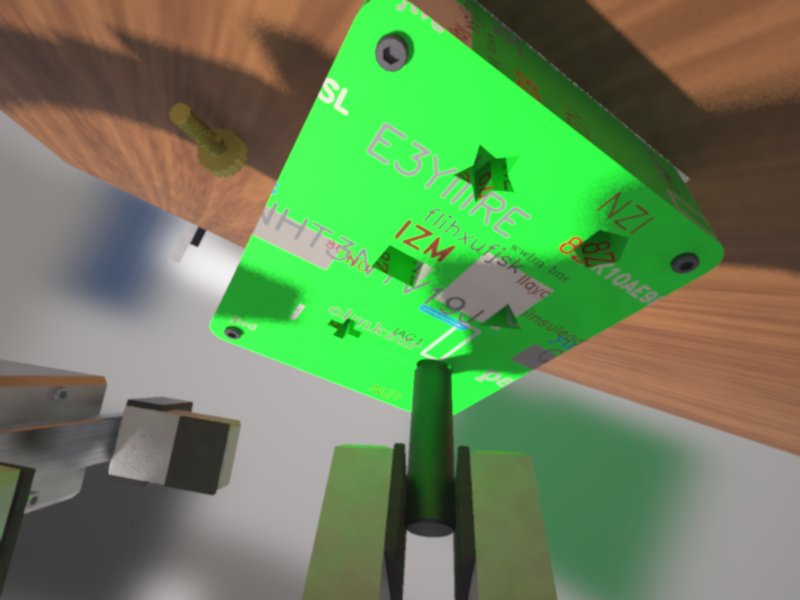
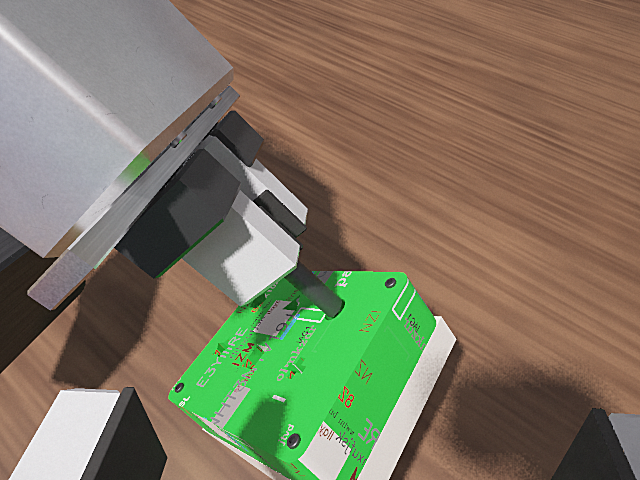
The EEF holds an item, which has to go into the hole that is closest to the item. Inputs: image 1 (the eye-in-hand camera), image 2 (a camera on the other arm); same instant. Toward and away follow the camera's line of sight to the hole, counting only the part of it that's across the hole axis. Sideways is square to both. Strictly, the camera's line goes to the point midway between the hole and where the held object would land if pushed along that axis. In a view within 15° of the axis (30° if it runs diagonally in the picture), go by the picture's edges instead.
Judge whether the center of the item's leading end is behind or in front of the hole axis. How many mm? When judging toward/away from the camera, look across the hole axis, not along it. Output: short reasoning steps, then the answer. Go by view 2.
View 2: tip at (335, 308), hole at (335, 309)
View 1: tip at (432, 371), hole at (434, 368)
Let g be the gap along the axis, d the offset away from view 2's camera, and s the offset to the right in view 2
s ≈ 0.3 mm
In view 2 it looks 0.2 mm out along the axis: 0.83 g + 0.55 d = 0.2
In view 1 it looks -0.4 mm across the axis (right is positive): 0.89 d + 0.46 s = -0.4
Solving: g = 0.6 mm, d = -0.6 mm
So: In front, 0.6 mm

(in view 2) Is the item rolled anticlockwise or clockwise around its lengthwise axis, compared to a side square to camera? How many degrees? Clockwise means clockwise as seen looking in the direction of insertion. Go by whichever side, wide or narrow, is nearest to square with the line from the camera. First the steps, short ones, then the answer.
Across its tip, its midline runs from (329, 312) to (341, 304)
Square to the camera, that would run from (329, 314) to (340, 302)
So it's rolled about 31° clockwise
So: Clockwise, 31°

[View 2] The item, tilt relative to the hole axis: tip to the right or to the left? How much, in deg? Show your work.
Tip at (335, 308)
20 mm back along its center line: (295, 272)
If it were straight, that would be at (303, 268)
The difference has a component of 8.7 px to the left
At about 3.03 px/mm, that's 8.7 / 3.03 = 2.9 mm
Its back end leans asin(2.9 / 20) = 8° that way, so its tip points to the right
So: Right, 8°

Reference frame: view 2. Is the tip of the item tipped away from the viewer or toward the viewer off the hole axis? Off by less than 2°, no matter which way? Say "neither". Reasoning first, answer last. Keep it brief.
Tip at (335, 308)
20 mm back along its center line: (295, 272)
If it were straight, that would be at (303, 268)
The difference has a component of 2.9 px away from the viewer
At about 1.37 px/mm, that's 2.9 / 1.37 = 2.1 mm
Its back end leans asin(2.1 / 20) = 6° that way, so its tip points toward the viewer
So: Toward

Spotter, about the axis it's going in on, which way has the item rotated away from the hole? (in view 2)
Counterclockwise
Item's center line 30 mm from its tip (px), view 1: (430, 489)
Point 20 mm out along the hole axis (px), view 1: (430, 447)
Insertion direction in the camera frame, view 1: [0.10, -0.75, 0.66]
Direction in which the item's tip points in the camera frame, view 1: [0.07, -0.62, 0.78]
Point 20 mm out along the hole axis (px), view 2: (303, 269)
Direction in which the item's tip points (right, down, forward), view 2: [0.68, 0.65, 0.34]
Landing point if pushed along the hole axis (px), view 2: (336, 309)
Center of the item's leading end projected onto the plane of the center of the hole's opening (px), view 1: (433, 369)

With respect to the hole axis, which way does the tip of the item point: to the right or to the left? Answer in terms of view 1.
Left

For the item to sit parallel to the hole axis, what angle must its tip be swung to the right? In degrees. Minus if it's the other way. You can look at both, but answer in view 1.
2
